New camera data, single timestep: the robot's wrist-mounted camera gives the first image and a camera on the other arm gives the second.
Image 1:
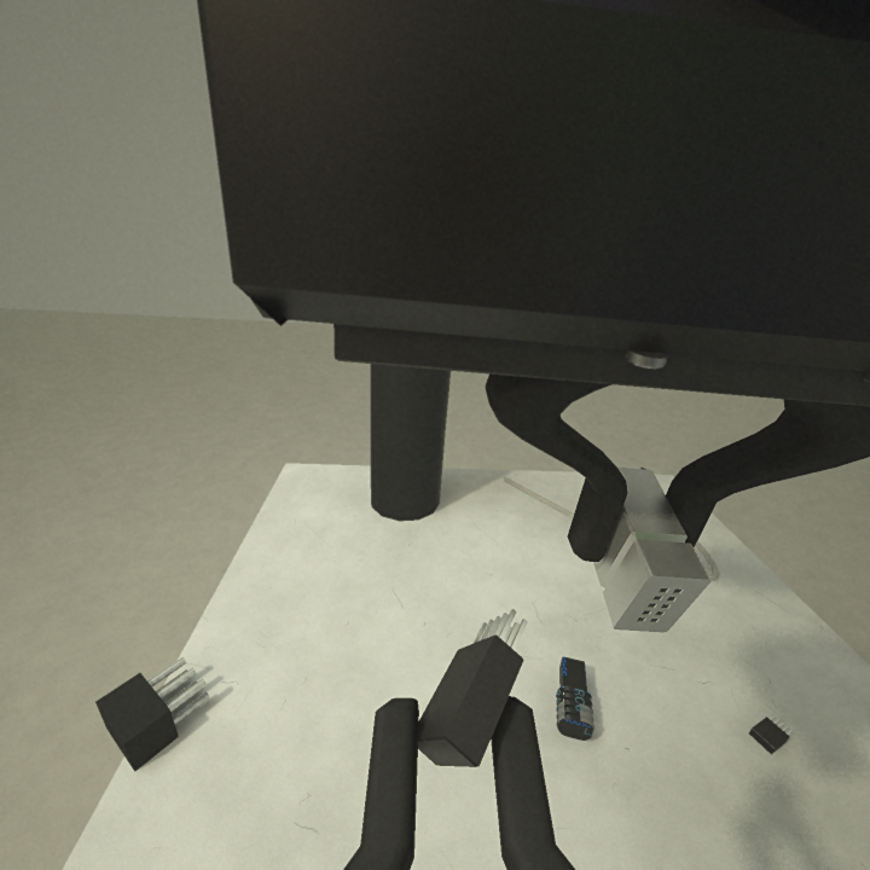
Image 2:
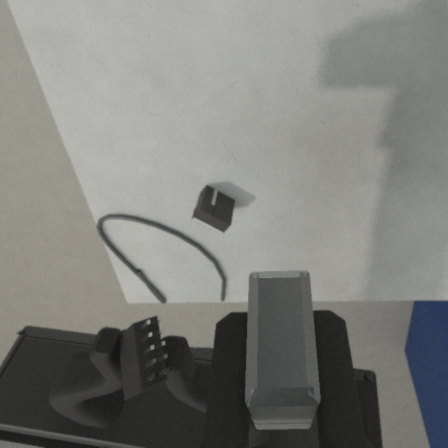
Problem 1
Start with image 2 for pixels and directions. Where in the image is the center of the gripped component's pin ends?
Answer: (158, 345)
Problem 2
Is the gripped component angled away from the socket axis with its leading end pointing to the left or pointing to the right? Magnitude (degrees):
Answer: 30 degrees right
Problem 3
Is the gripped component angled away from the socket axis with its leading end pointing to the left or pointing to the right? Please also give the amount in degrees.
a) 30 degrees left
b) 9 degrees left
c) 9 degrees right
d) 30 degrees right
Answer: d
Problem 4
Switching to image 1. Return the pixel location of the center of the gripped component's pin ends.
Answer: (504, 622)
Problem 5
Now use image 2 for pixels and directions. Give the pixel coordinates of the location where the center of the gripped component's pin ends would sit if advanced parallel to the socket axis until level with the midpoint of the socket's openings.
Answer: (155, 342)
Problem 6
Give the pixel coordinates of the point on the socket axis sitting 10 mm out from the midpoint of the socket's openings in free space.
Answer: (282, 378)
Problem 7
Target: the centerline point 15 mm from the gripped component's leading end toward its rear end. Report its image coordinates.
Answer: (141, 357)
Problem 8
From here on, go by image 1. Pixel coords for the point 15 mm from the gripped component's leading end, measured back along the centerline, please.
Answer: (467, 698)
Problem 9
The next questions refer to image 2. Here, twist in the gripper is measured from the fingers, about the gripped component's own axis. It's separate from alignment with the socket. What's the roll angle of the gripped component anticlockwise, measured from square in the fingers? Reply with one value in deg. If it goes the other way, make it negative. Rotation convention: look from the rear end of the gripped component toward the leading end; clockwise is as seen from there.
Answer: -31
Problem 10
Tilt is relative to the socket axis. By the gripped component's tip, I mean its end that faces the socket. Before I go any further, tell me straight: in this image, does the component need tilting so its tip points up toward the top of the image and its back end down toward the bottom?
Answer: Yes
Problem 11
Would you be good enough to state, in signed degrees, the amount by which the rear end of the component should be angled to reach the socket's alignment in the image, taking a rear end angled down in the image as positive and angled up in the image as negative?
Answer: +2°
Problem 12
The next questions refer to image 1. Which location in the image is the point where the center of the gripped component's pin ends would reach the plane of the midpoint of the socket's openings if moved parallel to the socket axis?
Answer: (503, 611)
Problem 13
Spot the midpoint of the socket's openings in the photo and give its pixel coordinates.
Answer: (659, 606)
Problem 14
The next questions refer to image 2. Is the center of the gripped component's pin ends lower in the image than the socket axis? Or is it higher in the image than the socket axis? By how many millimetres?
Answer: 5 mm higher
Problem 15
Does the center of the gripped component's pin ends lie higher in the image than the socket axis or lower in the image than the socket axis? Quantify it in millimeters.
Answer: 5 mm higher
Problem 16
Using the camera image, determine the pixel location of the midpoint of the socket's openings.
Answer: (281, 368)
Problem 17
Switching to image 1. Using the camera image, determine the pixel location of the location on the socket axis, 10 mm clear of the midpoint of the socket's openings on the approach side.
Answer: (681, 662)
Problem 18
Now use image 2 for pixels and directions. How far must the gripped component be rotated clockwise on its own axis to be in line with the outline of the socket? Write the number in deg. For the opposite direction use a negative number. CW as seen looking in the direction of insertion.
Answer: -23
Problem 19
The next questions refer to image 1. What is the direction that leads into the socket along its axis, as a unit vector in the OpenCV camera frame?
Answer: [0.02, -0.63, 0.77]
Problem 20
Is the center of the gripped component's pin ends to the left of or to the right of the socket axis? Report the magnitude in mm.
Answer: 28 mm left
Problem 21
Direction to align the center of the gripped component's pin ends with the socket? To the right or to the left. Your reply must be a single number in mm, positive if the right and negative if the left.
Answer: 28
